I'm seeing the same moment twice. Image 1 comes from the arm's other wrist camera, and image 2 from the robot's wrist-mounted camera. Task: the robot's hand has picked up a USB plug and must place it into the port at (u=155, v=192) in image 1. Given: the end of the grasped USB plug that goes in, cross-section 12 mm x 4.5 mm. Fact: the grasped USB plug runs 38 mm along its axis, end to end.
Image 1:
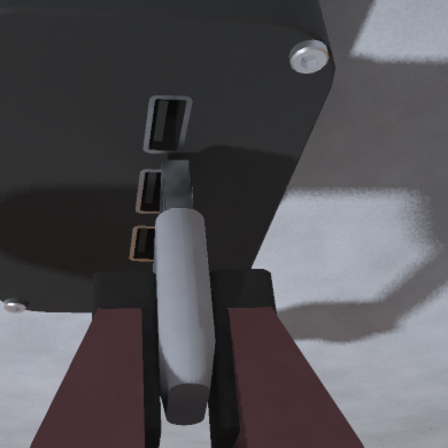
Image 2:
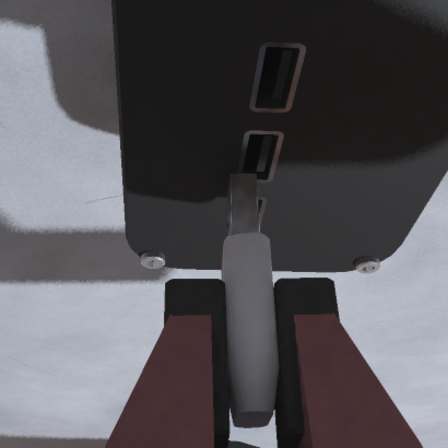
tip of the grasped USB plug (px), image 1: (174, 183)
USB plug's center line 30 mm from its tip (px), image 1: (183, 350)
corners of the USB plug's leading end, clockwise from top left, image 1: (161, 159), (190, 159), (185, 206), (159, 206)
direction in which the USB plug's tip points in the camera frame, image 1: [0.00, -0.75, 0.66]
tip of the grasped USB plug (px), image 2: (241, 190)
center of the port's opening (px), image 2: (259, 157)
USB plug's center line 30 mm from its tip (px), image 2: (249, 365)
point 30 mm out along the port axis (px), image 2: (272, 326)
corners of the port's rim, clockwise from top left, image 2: (249, 133), (278, 134), (267, 179), (240, 179)
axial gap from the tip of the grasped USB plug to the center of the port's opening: 2.4 mm
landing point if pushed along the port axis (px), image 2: (240, 179)
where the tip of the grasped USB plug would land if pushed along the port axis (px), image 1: (173, 172)

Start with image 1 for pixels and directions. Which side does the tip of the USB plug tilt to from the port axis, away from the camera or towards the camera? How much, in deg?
away, 5.9 degrees

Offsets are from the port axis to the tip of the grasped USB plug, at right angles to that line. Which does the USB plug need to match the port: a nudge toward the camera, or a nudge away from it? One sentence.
It needs a nudge away from the camera.

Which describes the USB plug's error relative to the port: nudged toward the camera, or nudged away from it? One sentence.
It's nudged toward the camera.

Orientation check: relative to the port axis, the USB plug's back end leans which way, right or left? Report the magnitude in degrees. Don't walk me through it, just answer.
right, 0.1 degrees

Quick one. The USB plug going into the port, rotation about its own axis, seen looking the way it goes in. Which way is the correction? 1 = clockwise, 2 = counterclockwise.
1
